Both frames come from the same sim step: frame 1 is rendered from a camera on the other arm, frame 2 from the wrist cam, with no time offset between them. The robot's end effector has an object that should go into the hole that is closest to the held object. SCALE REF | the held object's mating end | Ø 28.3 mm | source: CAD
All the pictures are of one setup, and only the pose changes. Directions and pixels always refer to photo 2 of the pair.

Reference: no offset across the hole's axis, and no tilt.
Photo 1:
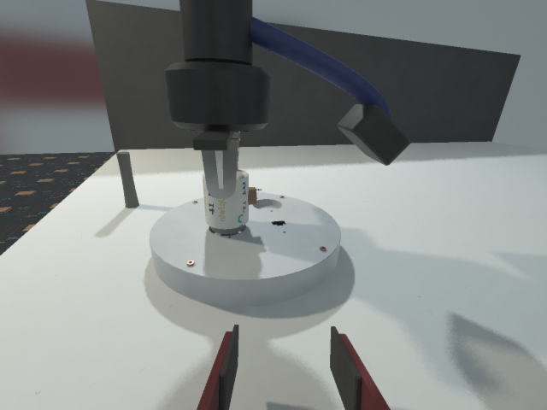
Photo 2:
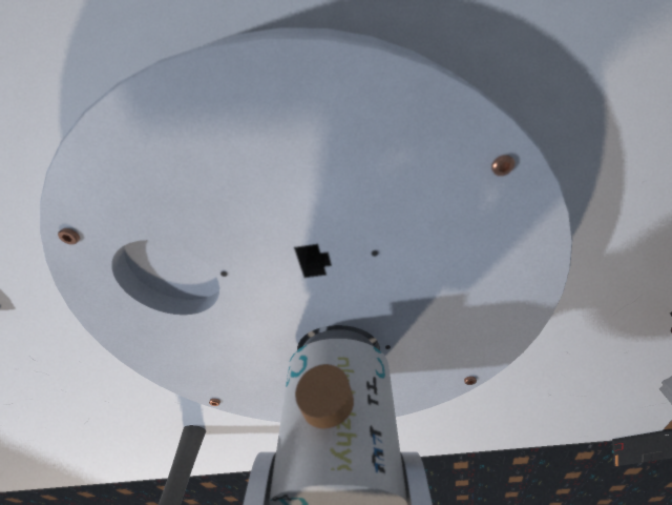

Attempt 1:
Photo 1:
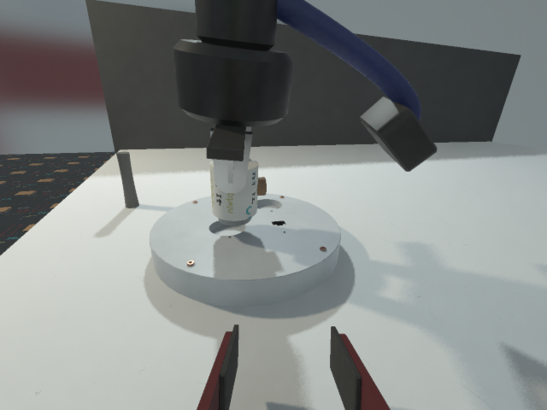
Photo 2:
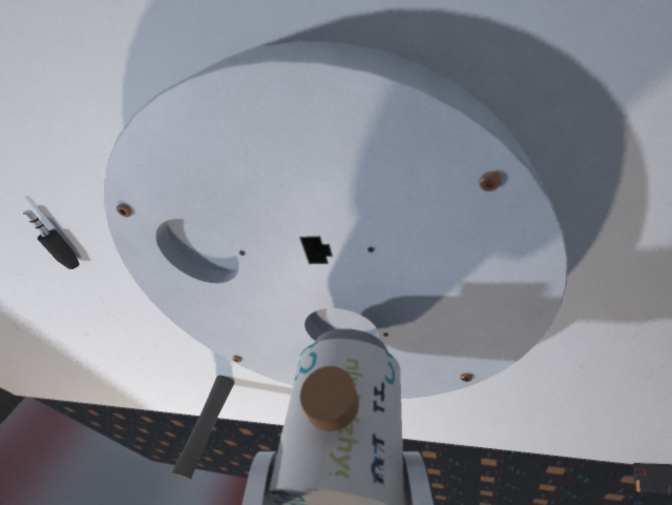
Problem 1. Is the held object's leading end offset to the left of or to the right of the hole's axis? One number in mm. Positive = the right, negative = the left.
5.1
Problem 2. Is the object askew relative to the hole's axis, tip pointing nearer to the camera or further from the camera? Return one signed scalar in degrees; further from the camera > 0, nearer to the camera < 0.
1.3

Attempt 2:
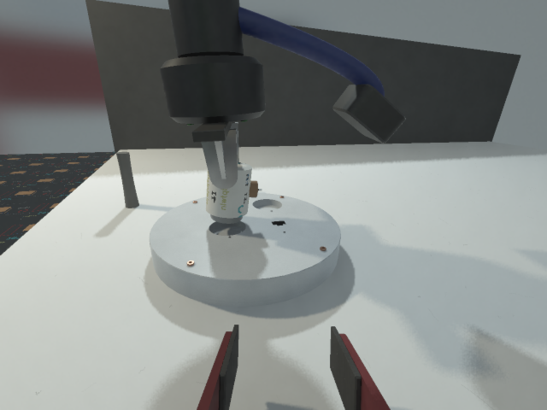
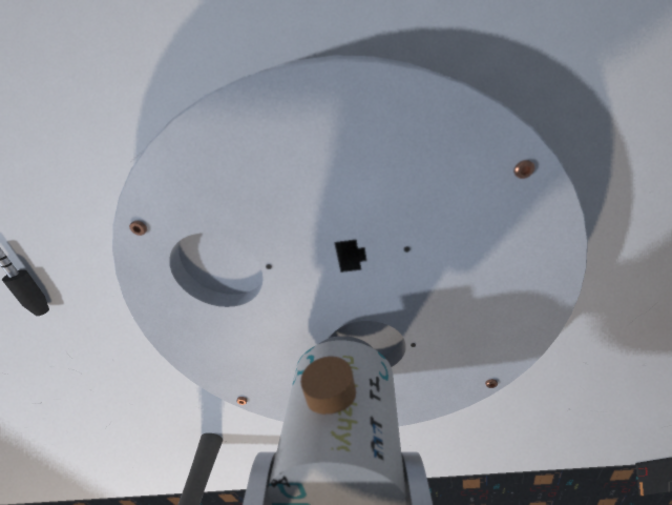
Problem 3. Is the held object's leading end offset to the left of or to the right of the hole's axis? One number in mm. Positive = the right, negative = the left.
-8.4
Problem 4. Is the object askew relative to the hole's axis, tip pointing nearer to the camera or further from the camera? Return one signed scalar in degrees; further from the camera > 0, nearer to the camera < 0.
5.7

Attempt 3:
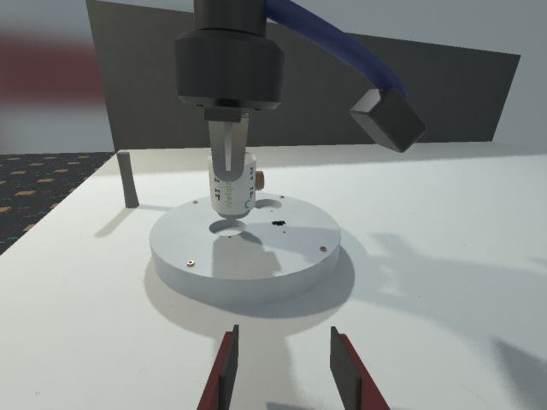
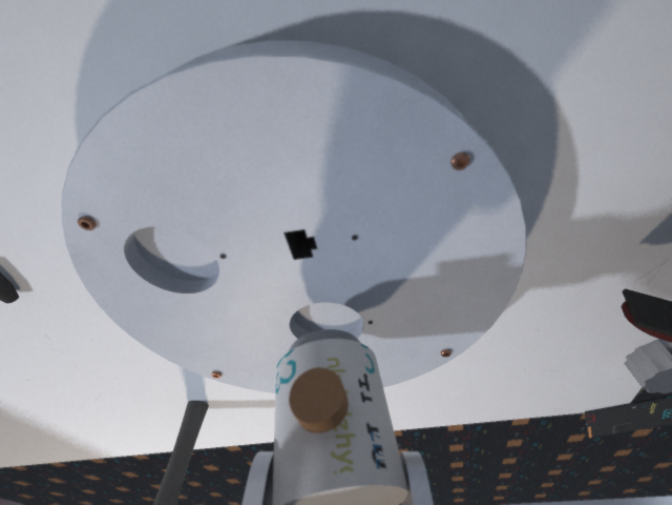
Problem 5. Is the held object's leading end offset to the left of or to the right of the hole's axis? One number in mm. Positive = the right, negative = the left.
-0.3
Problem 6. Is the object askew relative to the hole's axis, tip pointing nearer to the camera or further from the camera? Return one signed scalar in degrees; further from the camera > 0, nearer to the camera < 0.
0.7
